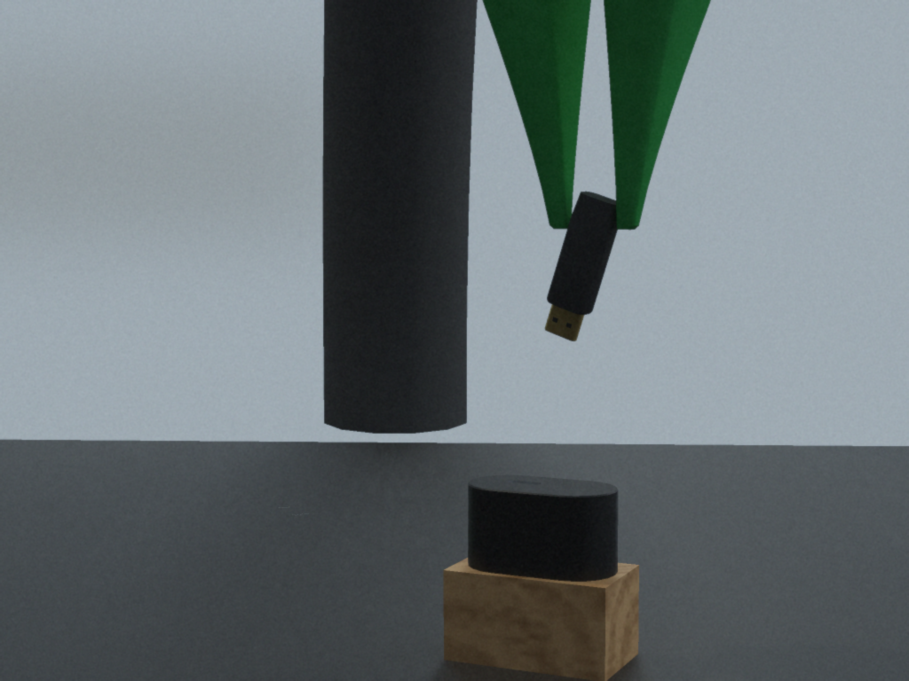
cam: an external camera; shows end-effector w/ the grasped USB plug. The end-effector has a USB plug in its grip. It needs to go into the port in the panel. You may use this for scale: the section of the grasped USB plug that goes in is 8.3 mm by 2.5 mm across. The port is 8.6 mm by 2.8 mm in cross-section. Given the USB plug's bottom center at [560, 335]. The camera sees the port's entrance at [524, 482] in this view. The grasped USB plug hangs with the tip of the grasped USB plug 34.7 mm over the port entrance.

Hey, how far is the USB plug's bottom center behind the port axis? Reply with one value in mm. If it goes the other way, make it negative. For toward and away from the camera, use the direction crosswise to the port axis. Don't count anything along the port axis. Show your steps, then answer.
Bottom at [560, 335], port at [524, 482]
Gap along the axis ≈ 34.7 mm
Pushed straight in, it lands at [559, 484]
Its miss has a component of 1.4 px toward the viewer
Scale that way ≈ 0.8 px/mm
Offset = 1.4 / 0.8 = 1.7 mm
Answer: -1.7
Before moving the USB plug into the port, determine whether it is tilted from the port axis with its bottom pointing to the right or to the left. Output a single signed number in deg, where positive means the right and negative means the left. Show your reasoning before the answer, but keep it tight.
Bottom at [560, 335]
30 mm back along its center line: [597, 211]
If it were straight, that would be at [560, 204]
The difference has a component of 36.7 px to the right
At about 4.42 px/mm, that's 36.7 / 4.42 = 8.3 mm
Its back end leans asin(8.3 / 30) = 16° that way, so its bottom points to the left
Answer: -16
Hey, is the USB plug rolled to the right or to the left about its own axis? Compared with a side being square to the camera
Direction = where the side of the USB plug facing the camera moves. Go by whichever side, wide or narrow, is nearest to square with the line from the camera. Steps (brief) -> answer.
Across its bottom, its midline runs from [544, 329] to [575, 341]
Square to the camera, that would run from [543, 330] to [577, 340]
So it's rolled about 22° to the left
Answer: Left
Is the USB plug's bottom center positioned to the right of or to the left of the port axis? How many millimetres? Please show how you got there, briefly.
Bottom at [560, 335], port at [524, 482]
Gap along the axis ≈ 34.7 mm
Pushed straight in, it lands at [559, 484]
Its miss has a component of 34.8 px to the right
Scale that way ≈ 4.3 px/mm
Offset = 34.8 / 4.3 = 8.1 mm
Answer: 8.1 mm right
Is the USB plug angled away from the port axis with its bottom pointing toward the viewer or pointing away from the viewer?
Away
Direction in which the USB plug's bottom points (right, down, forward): [-0.26, 0.93, 0.26]
